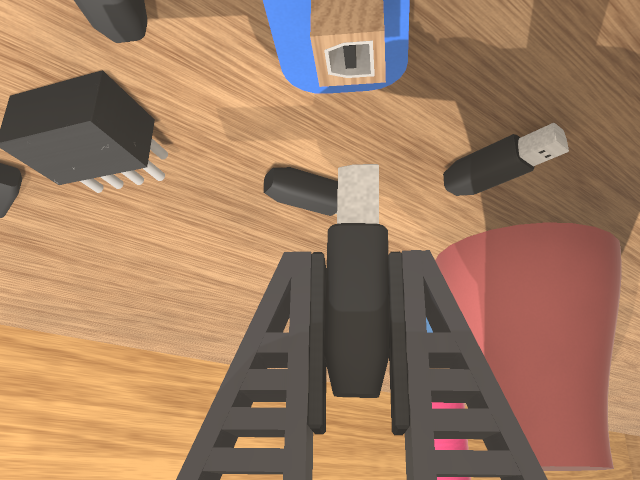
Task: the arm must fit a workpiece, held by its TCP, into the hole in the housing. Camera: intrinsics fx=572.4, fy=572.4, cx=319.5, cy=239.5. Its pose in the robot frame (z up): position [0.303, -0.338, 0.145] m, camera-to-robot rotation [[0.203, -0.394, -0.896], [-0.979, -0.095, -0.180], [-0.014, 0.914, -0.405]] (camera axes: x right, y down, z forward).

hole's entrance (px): [349, 60]
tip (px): [358, 173]
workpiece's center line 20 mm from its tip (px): [357, 277]
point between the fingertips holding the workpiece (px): [356, 262]
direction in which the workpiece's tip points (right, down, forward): [0.03, -0.94, 0.33]
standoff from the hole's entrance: 24 mm
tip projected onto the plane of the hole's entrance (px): [356, 72]

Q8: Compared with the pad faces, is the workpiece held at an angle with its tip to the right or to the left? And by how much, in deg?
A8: 1° right

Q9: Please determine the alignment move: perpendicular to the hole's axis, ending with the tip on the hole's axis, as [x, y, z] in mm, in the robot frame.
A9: [3.0, 2.2, 0.0]

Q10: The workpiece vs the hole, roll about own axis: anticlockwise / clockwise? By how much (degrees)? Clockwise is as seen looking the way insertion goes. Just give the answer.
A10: 3° clockwise

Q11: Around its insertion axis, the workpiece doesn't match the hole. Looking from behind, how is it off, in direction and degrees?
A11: Clockwise by 3°

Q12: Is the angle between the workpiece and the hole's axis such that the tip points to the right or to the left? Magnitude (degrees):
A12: 1° right

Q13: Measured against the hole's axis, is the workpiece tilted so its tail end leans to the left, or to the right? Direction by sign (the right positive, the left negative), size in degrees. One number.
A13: -1

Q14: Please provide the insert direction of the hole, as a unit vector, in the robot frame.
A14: [0.00, 0.00, -1.00]

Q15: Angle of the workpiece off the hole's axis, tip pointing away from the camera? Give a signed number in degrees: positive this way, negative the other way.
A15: -4

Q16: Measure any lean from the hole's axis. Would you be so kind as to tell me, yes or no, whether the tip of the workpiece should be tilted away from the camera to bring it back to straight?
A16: Yes

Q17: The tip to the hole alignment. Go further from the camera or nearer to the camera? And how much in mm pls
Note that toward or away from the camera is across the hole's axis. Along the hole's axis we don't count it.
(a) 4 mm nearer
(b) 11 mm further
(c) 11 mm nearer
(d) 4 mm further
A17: a

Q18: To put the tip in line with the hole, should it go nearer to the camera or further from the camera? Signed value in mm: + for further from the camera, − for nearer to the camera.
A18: -4

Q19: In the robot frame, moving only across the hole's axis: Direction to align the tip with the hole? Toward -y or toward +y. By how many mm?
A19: 2 mm +y
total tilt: 5°
